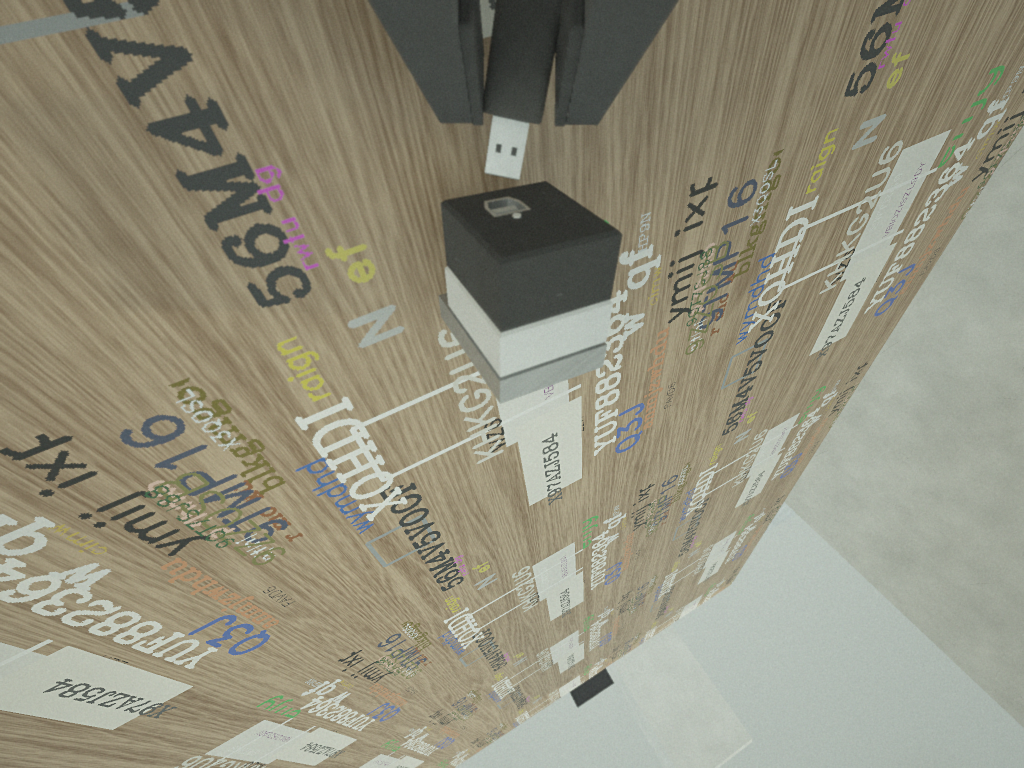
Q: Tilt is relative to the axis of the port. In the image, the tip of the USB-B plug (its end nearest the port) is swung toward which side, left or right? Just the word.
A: left

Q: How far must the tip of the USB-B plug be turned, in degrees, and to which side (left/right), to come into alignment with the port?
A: 10 degrees, right

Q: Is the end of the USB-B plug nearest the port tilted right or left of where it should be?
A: left

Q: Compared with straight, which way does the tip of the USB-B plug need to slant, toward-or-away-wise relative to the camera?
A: Away from the camera

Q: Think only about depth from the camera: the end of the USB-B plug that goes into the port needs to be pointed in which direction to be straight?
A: Away from the camera

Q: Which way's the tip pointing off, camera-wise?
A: Toward the camera.
